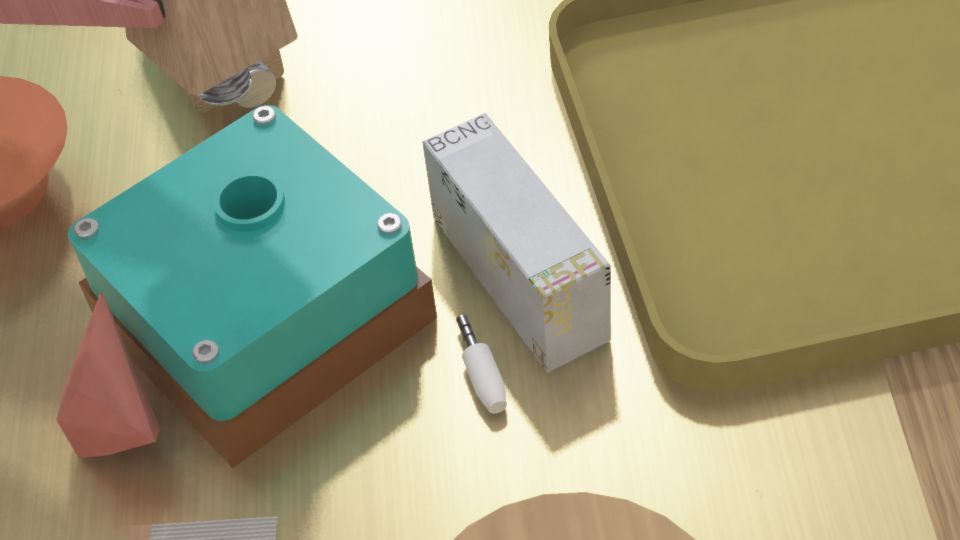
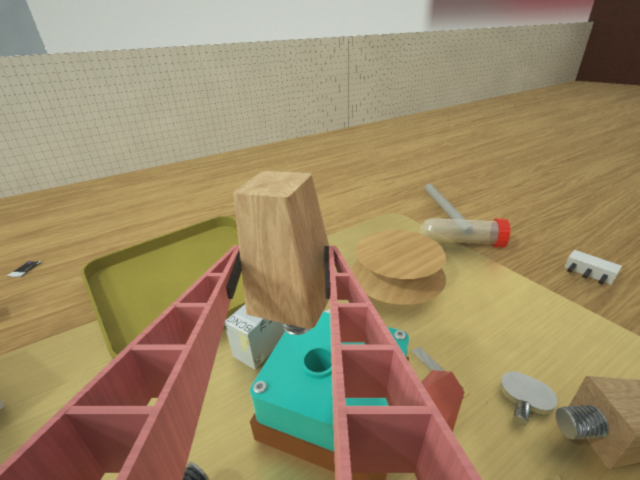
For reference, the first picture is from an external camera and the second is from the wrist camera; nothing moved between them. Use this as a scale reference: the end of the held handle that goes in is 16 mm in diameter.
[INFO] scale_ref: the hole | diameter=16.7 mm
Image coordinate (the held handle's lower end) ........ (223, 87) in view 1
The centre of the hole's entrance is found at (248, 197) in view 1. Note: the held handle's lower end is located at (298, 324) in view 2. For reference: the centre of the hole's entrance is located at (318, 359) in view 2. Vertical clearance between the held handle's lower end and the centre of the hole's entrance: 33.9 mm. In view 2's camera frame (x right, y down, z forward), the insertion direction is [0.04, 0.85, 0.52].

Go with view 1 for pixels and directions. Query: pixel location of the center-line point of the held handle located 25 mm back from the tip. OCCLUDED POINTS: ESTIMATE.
(206, 14)

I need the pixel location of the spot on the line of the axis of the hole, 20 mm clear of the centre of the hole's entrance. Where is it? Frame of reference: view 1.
(234, 149)

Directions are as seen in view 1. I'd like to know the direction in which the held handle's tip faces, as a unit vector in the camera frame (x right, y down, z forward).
[0.04, 0.66, 0.75]

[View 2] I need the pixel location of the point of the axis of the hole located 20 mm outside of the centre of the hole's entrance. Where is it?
(316, 334)

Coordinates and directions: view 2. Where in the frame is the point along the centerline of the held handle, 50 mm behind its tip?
(283, 238)

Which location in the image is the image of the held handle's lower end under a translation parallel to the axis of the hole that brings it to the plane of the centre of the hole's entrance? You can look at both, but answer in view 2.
(303, 368)

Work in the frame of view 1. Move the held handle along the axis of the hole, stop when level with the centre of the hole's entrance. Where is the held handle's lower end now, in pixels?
(247, 171)

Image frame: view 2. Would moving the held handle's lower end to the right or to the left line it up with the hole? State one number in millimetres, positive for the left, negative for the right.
-8.8

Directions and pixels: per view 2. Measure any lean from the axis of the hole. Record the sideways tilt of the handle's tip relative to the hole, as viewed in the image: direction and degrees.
Right, 3°

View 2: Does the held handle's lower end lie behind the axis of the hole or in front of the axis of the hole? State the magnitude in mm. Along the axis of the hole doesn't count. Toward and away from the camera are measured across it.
in front, 4.8 mm

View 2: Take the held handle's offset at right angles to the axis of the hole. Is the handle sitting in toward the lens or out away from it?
in

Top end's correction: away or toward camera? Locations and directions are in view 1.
toward

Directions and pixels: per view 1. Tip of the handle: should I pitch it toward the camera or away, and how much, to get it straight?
Away, 2°
